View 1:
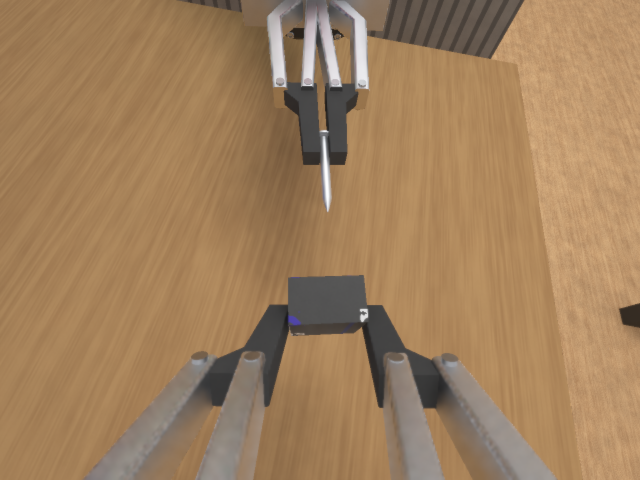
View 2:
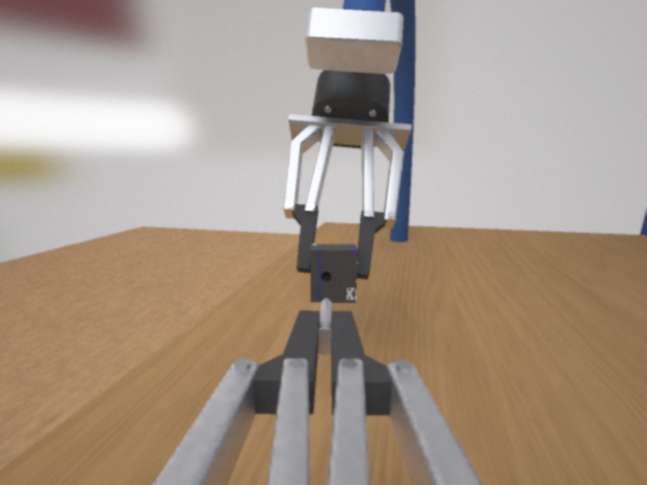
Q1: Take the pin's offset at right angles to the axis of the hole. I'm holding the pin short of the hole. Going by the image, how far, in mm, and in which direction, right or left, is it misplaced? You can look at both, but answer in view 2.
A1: 0.7 mm, right

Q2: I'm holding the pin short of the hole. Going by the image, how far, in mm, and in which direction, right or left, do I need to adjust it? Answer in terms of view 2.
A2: 0.7 mm, left

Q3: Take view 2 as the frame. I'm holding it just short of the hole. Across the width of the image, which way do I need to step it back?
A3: To the left.
